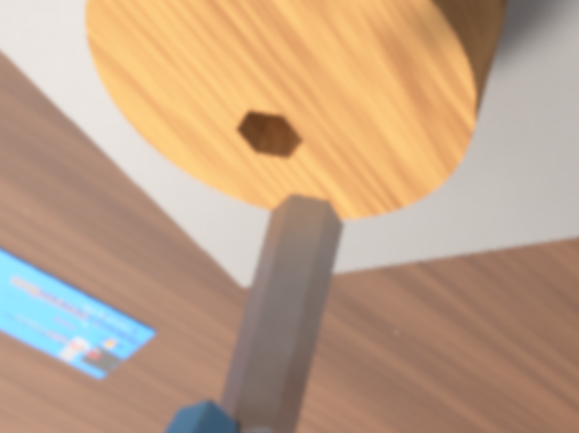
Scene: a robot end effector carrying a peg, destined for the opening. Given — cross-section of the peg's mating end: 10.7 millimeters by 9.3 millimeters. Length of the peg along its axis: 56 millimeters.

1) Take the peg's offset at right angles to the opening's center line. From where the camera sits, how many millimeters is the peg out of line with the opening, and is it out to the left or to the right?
9.7 mm, to the right
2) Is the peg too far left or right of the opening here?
right
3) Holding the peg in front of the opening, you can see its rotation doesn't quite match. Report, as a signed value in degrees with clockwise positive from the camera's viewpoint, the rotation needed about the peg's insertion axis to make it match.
-8 degrees
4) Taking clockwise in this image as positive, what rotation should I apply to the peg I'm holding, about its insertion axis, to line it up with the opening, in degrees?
-8°
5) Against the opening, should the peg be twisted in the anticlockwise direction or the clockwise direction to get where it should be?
anticlockwise
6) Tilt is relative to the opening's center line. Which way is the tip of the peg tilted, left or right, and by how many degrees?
Left, 4 degrees
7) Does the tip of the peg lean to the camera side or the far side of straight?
It leans to the far side, by 4°.
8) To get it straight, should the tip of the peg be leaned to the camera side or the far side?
Lean it 4° to the camera side.
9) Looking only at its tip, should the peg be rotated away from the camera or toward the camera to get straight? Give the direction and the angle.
Toward the camera, 4°
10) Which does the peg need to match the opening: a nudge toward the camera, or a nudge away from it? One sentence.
It needs a nudge away from the camera.
